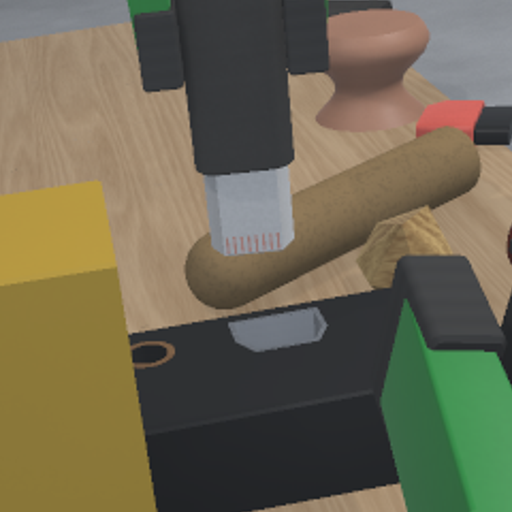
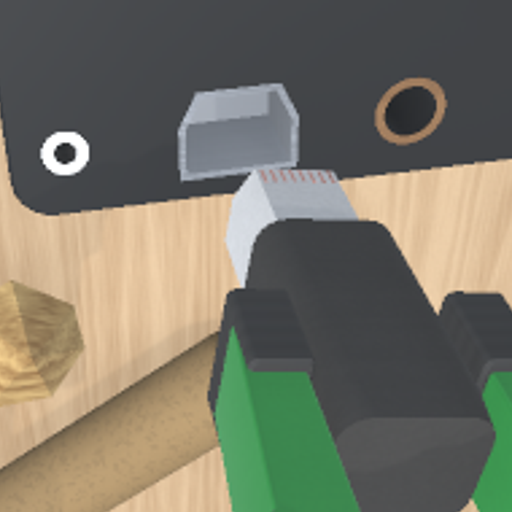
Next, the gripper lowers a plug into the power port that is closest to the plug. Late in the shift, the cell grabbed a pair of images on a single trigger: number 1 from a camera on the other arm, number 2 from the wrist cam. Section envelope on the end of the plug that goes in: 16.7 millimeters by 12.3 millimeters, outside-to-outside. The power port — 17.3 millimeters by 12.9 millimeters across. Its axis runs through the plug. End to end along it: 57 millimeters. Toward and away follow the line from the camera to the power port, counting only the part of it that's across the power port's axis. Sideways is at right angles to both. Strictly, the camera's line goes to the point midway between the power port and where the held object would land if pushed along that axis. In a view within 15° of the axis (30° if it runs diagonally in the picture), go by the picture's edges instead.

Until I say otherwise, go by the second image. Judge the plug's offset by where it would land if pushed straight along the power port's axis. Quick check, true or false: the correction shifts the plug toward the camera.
True

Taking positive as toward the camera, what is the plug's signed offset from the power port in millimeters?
-3.7 mm

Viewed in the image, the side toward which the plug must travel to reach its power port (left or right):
Left

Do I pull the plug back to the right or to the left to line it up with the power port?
left

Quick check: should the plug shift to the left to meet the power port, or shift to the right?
It should shift to the left.

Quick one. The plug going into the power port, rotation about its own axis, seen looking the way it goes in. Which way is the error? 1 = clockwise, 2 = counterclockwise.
1
